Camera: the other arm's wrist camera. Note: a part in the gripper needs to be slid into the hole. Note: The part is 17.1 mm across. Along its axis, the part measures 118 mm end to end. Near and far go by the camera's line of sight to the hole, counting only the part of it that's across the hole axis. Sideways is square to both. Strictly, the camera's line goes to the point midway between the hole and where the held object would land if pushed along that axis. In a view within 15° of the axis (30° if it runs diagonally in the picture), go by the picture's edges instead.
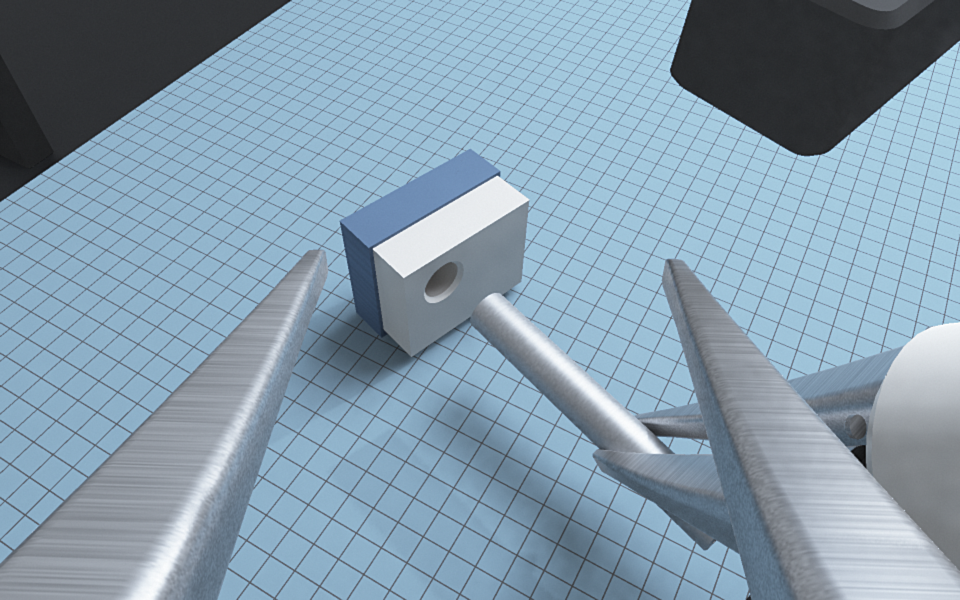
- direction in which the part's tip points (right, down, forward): [-0.65, -0.61, 0.45]
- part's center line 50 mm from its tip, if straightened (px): [577, 390]
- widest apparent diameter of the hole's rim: 42 px
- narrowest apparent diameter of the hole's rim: 22 px
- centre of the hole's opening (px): [444, 282]

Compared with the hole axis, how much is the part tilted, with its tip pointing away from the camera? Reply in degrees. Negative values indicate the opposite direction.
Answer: -1
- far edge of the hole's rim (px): [452, 289]

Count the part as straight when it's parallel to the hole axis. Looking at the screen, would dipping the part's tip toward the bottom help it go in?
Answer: Yes

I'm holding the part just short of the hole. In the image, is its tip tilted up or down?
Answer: Up

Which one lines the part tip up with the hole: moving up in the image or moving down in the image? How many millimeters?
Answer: down, 3.1 mm

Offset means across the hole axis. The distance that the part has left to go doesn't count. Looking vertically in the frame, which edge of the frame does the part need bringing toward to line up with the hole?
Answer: The bottom edge
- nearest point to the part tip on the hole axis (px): [482, 316]
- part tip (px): [486, 309]

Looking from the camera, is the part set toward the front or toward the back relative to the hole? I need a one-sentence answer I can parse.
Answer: It is set toward the front.

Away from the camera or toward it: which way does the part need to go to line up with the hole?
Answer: away
